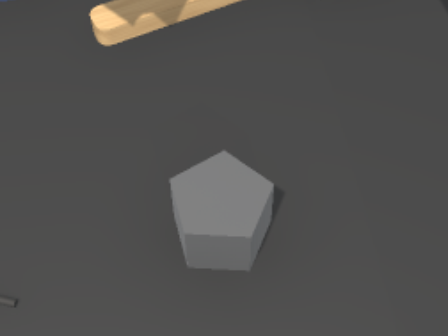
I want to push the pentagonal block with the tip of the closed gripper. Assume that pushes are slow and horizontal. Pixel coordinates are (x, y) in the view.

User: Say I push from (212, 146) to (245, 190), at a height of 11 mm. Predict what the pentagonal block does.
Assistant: It slides, and turns clockwise by about 35° (seen from above).
